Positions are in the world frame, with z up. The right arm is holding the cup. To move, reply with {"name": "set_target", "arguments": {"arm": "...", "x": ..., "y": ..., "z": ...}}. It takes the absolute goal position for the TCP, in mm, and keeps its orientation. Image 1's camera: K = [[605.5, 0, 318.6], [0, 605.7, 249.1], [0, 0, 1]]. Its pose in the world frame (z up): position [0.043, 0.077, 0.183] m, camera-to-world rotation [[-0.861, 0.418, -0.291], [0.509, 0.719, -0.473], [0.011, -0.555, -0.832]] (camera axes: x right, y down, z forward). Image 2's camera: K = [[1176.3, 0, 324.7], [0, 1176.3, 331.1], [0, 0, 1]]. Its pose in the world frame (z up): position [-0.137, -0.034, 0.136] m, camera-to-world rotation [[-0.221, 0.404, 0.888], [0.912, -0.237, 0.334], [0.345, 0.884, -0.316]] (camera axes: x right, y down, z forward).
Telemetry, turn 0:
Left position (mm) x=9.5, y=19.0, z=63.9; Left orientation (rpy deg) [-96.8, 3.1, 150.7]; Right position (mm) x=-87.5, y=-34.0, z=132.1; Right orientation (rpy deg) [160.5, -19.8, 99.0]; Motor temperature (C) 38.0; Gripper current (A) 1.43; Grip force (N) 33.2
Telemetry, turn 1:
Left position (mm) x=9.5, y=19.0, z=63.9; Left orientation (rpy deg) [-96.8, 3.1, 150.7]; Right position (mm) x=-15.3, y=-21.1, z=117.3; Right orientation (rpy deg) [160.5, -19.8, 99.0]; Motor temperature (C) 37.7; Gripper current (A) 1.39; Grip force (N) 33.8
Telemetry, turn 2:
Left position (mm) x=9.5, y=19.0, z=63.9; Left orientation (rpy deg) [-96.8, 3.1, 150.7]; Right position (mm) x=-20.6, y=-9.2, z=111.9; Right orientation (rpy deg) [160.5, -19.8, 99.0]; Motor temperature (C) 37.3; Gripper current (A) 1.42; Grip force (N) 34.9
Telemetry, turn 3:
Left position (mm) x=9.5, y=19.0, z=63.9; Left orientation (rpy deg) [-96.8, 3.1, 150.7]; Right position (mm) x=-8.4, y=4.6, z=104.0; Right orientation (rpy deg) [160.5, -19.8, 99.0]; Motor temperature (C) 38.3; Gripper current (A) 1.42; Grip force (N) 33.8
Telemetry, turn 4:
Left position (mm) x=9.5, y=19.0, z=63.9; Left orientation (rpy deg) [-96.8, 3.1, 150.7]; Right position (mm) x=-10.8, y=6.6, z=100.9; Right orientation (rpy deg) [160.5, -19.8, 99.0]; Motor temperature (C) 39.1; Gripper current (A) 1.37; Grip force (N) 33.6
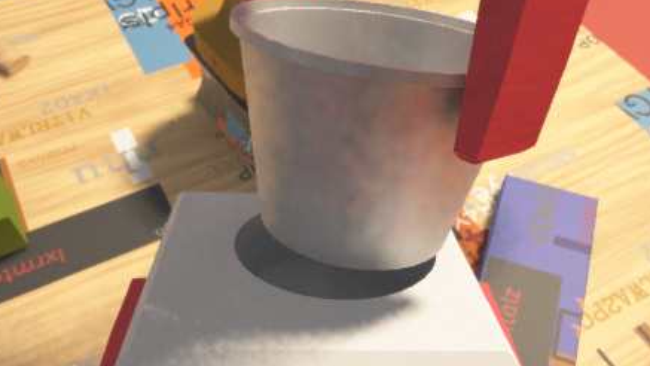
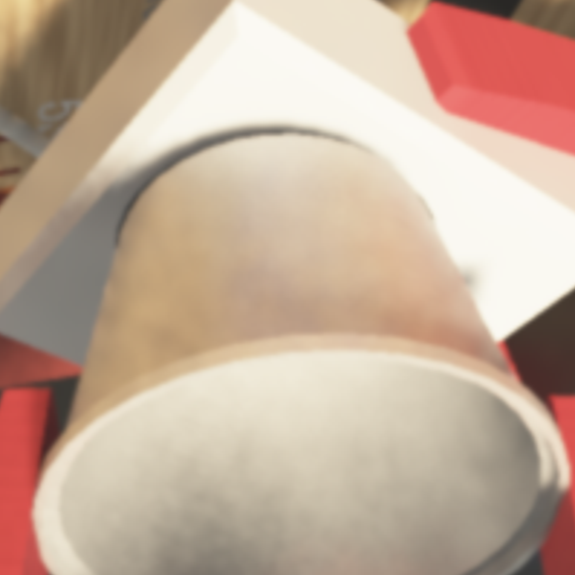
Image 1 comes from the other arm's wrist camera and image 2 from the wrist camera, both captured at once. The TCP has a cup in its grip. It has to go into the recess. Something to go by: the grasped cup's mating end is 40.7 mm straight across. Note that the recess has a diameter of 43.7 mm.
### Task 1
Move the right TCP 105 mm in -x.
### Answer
{"name": "set_target", "arguments": {"arm": "right", "x": -115.8, "y": 6.6, "z": 100.9}}

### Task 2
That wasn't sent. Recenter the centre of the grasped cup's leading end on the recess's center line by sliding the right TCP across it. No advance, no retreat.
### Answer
{"name": "set_target", "arguments": {"arm": "right", "x": -6.0, "y": 7.2, "z": 102.5}}

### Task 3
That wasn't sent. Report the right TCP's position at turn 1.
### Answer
x=-15.3, y=-21.1, z=117.3

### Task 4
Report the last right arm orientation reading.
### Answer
[160.5, -19.8, 99.0]
